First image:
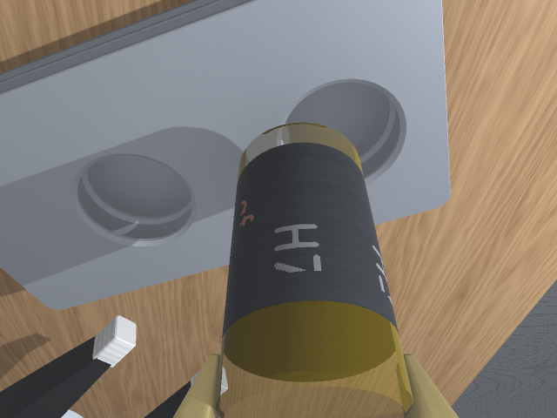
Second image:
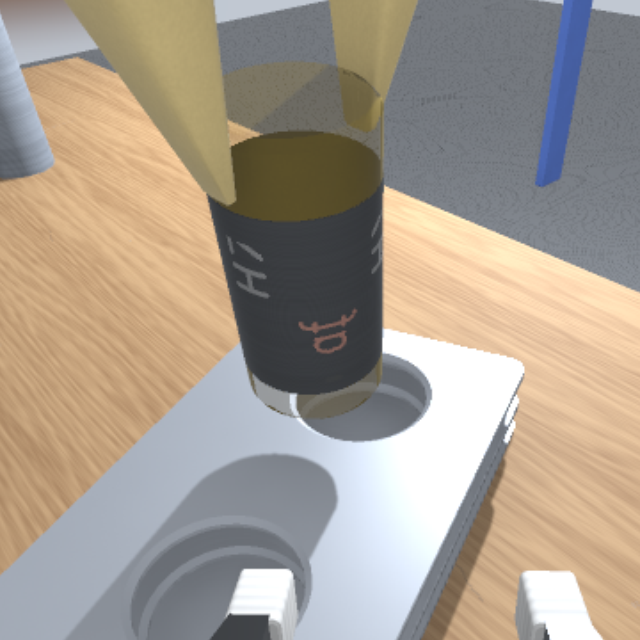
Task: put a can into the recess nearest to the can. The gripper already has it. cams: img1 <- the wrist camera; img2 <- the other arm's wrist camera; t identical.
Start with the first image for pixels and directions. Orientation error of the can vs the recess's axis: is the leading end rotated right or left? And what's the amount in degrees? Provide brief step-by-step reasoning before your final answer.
Leading end at (299, 170)
50 mm back along its center line: (306, 290)
If it were straight, that would be at (320, 280)
The difference has a component of 17.1 px left
At about 3.74 px/mm, that's 17.1 / 3.74 = 4.6 mm
Its rear end leans asin(4.6 / 50) = 5° that way, so its leading end points right
Answer: Right, 5°
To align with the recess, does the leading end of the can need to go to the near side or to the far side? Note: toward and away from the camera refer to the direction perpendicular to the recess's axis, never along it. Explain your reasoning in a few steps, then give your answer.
The first image: leading end at (299, 170), recess at (341, 141)
The second image: leading end at (316, 374), recess at (360, 393)
Let g be the gap along the axis, d the offset away from the first image's camera, and s the offset to the right in the first image
s ≈ -17.8 mm
In the first image it looks 4.1 mm out along the axis: 0.56 g + 0.83 d + 0.08 s = 4.1
In the second image it looks 6.8 mm out along the axis: 0.78 g - 0.3 d + 0.55 s = 6.8
Solving: g = 18.9 mm, d = -6.1 mm
Answer: Far side
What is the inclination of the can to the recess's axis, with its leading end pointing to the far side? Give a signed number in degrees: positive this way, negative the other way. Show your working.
Leading end at (299, 170)
50 mm back along its center line: (306, 290)
If it were straight, that would be at (320, 280)
The difference has a component of 8.1 px to the far side
At about 2.39 px/mm, that's 8.1 / 2.39 = 3.4 mm
Its rear end leans asin(3.4 / 50) = 4° that way, so its leading end points to the near side
Answer: -4
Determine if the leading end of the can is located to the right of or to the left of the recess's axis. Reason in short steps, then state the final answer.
Leading end at (299, 170), recess at (341, 141)
Gap along the axis ≈ 19.1 mm
Pushed straight in, it lands at (293, 141)
Its miss has a component of 46.0 px left
Scale that way ≈ 2.58 px/mm
Offset = 46.0 / 2.58 = 17.8 mm
Answer: Left
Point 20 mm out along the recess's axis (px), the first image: (351, 171)
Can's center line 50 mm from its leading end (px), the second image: (301, 233)
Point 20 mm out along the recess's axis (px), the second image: (358, 346)
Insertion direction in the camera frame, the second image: [0.03, 0.69, 0.73]
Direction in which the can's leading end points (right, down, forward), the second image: [0.01, 0.60, 0.80]
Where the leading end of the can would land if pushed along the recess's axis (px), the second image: (321, 418)
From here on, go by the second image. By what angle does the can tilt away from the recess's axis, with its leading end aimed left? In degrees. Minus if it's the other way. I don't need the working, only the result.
1
